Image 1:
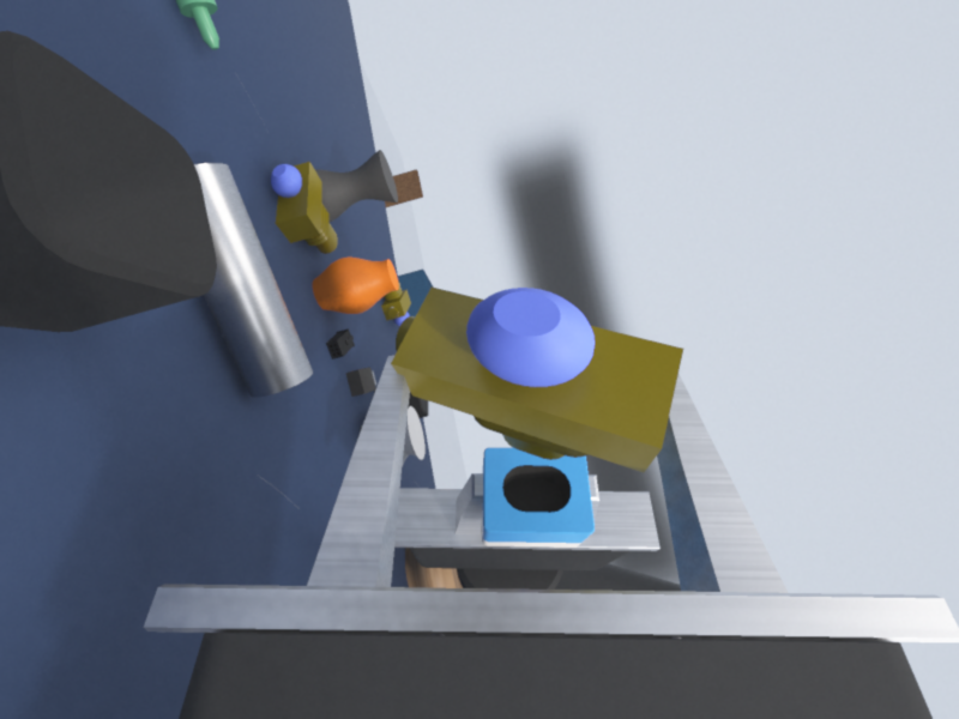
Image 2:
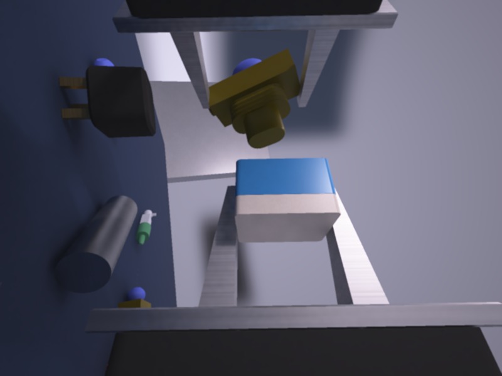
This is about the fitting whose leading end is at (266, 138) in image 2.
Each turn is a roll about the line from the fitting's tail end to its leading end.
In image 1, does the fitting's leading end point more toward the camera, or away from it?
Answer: away

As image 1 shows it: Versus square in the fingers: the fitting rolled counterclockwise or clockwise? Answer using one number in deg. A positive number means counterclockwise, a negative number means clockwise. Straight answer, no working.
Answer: -21

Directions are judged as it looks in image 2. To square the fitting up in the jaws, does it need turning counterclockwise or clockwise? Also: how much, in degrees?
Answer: clockwise, 21°
